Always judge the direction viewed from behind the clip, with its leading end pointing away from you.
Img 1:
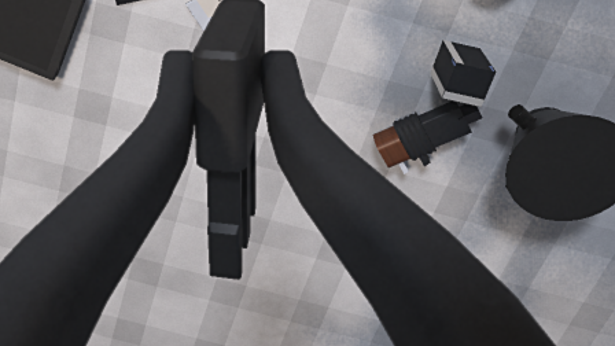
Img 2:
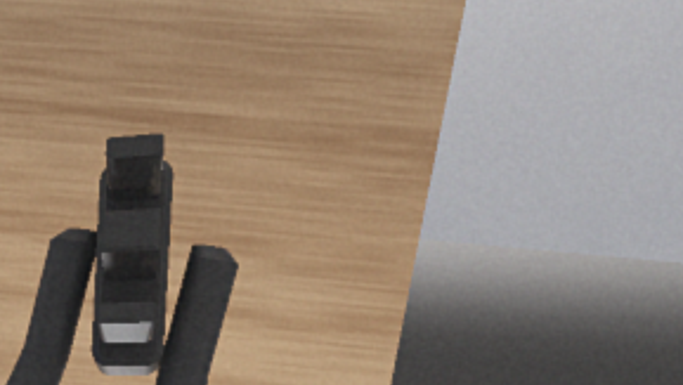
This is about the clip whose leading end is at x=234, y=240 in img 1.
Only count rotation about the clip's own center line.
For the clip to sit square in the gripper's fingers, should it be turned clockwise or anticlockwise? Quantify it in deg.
11° anticlockwise
